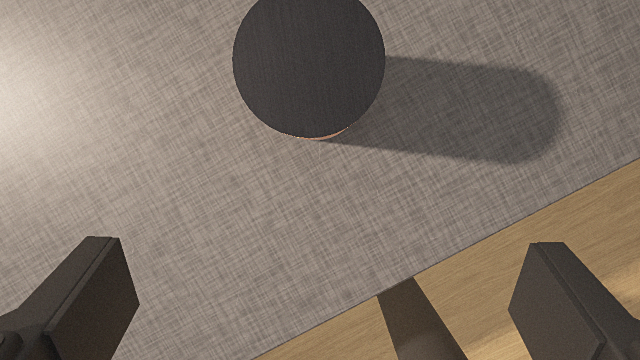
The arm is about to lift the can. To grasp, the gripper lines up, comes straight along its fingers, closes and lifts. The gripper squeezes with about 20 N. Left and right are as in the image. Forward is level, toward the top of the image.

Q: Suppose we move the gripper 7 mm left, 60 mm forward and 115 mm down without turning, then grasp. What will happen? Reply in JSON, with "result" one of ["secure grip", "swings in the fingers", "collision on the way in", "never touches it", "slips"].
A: {"result": "secure grip"}
